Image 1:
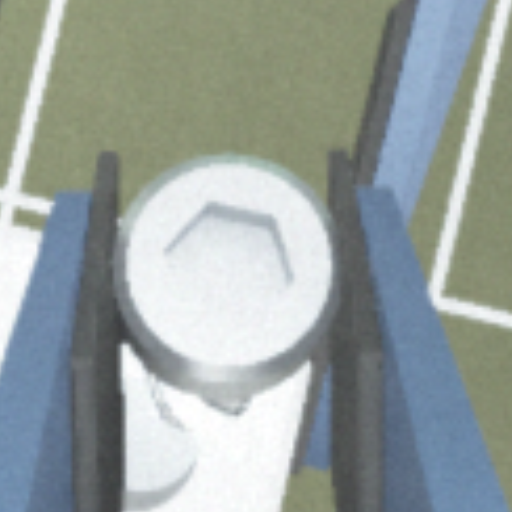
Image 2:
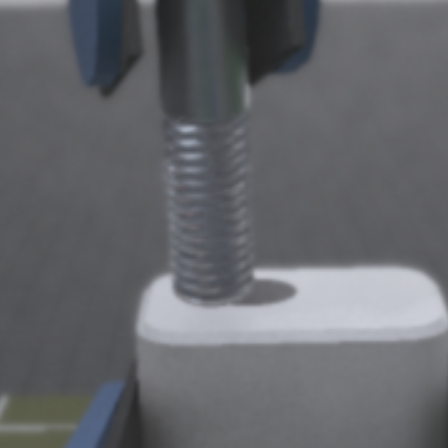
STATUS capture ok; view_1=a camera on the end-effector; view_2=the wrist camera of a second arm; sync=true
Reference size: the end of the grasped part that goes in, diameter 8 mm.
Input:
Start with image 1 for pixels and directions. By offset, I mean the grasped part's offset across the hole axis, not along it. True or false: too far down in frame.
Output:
False
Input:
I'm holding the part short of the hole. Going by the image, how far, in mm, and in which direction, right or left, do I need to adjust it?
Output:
4.6 mm, left
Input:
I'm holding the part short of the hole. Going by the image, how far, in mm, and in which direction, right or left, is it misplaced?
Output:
4.6 mm, right
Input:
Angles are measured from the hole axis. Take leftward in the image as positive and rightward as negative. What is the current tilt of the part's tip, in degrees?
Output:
3°
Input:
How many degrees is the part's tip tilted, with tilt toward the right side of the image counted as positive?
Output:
-3°
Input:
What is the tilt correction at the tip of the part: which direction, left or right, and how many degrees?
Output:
Right, 3°
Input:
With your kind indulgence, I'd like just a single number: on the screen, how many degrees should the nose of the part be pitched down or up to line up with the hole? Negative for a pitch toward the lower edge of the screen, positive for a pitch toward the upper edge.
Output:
+11°
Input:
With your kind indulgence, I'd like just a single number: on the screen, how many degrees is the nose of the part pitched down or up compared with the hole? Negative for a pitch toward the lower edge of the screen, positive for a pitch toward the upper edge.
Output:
-11°
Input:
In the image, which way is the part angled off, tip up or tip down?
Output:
Tip down
